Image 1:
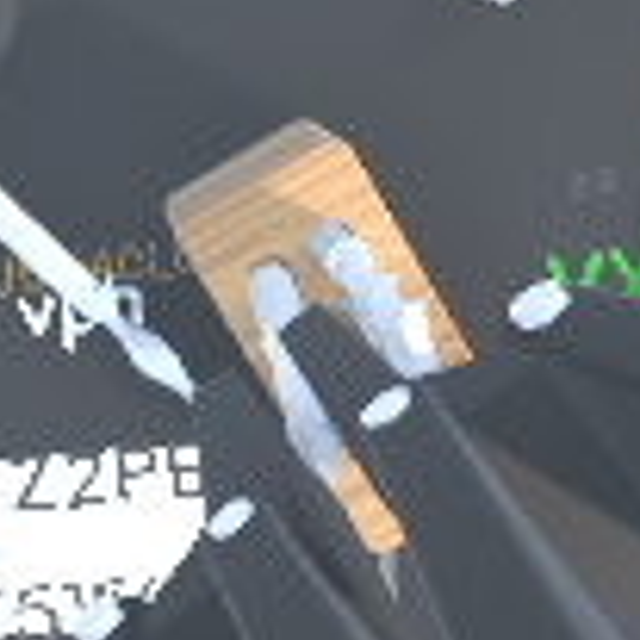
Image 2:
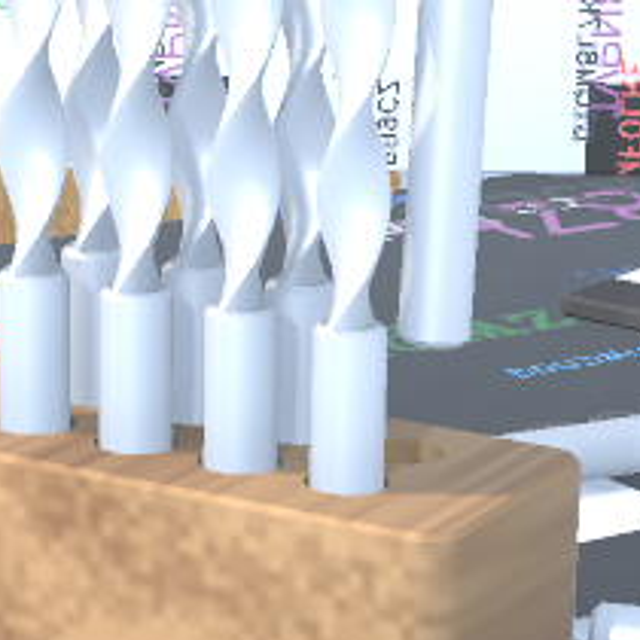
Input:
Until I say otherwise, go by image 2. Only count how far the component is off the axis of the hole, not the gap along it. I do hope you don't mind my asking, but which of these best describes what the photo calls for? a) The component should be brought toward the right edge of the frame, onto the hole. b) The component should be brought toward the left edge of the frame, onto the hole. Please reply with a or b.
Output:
b
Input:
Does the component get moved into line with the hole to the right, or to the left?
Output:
left
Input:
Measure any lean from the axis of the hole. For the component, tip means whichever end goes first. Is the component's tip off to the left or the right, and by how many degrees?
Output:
The left, 2°
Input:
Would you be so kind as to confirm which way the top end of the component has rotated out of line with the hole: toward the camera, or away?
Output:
Away
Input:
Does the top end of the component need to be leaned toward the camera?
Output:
Yes
